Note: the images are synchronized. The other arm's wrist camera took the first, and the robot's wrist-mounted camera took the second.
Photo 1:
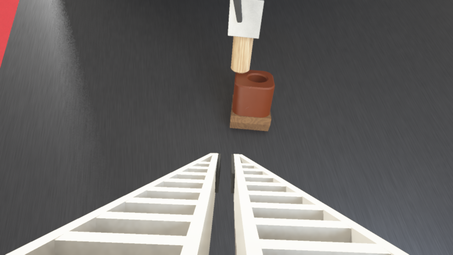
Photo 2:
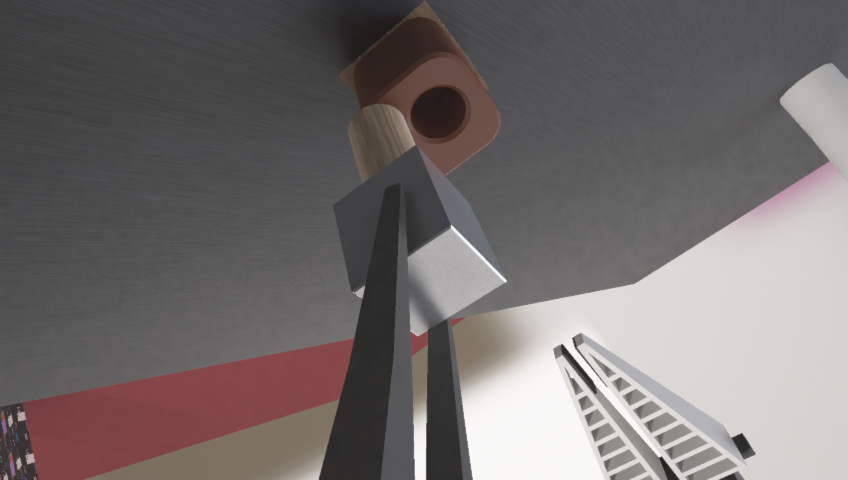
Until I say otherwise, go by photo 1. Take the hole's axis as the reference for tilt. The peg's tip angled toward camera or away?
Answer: away
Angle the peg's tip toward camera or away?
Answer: toward
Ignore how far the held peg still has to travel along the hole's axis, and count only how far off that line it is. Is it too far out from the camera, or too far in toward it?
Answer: Too far out from the camera, 12.8 mm.
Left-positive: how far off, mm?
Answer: 21.3 mm
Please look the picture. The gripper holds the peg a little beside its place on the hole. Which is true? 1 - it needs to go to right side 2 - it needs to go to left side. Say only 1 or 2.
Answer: 1
